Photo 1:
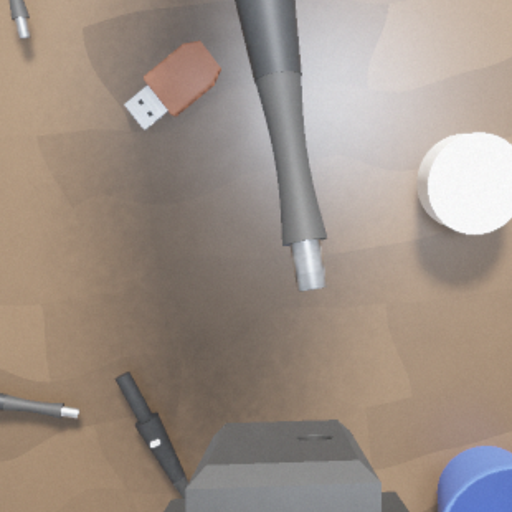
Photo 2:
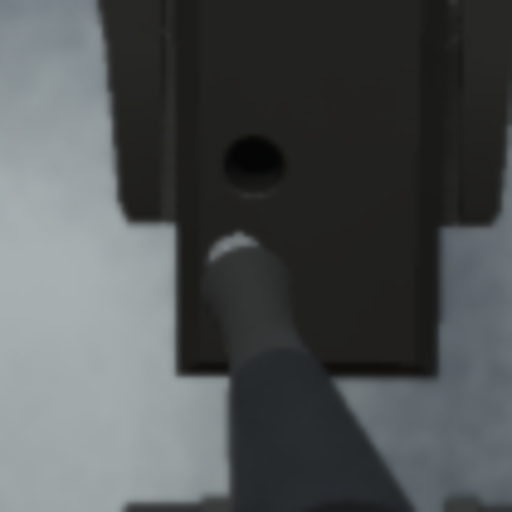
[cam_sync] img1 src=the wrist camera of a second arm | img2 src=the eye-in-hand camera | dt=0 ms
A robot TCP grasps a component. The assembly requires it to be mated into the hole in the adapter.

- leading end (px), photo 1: (312, 289)
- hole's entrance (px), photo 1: (314, 437)
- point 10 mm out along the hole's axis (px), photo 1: (312, 367)
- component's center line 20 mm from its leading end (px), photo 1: (289, 150)
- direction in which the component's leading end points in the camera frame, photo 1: [0.16, 0.98, 0.06]
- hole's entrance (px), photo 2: (254, 166)
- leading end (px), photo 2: (237, 262)
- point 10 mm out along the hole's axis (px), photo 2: (248, 199)
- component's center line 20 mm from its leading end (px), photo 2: (264, 348)
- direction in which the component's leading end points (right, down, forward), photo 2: [-0.17, -0.22, 0.96]
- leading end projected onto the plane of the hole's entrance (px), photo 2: (249, 188)
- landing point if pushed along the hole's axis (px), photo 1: (316, 435)
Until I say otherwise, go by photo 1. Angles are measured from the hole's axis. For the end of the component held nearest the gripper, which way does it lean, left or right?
left
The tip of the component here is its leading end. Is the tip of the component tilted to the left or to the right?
The tip is tilted to the right.
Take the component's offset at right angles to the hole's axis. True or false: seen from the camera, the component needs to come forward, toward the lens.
True
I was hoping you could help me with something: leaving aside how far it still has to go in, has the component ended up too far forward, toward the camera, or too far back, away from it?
back
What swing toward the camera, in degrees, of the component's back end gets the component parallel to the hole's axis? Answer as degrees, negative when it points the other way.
-1
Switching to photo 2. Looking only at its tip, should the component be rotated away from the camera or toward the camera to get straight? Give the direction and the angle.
Toward the camera, 2°
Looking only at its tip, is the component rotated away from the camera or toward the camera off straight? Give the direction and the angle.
Away from the camera, 2°
